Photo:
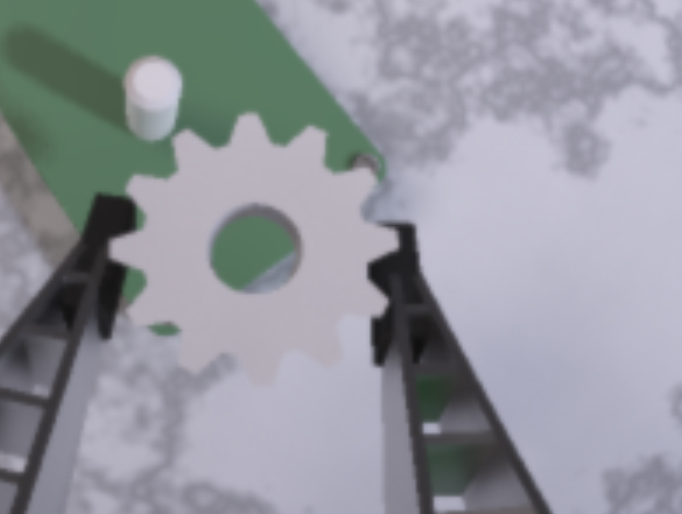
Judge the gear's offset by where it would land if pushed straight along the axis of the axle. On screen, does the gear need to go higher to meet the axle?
Yes
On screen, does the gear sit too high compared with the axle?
No
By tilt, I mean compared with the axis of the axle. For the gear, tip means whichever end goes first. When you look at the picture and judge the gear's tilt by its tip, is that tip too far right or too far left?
The tip is too far right.
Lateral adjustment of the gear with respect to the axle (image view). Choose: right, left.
Left
